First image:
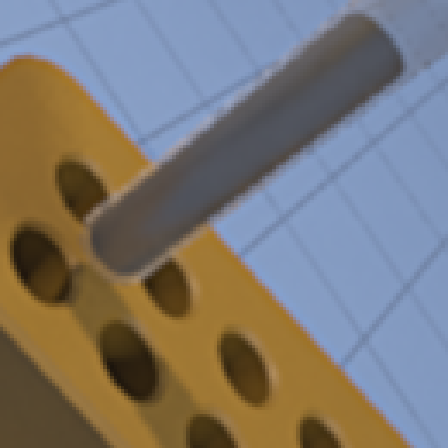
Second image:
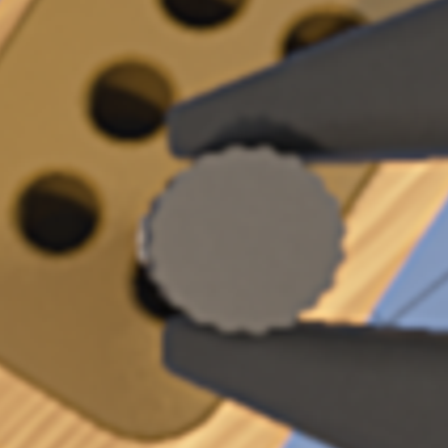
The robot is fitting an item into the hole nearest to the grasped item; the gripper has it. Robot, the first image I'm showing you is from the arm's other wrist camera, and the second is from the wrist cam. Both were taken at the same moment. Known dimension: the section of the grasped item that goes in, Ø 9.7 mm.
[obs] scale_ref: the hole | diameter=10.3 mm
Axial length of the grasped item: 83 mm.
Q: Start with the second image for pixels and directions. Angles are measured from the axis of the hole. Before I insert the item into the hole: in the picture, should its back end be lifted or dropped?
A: Lifted
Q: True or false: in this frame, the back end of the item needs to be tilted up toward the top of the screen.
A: True
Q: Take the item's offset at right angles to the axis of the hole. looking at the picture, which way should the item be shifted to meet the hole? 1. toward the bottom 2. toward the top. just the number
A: 1
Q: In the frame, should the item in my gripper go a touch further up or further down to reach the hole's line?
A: down
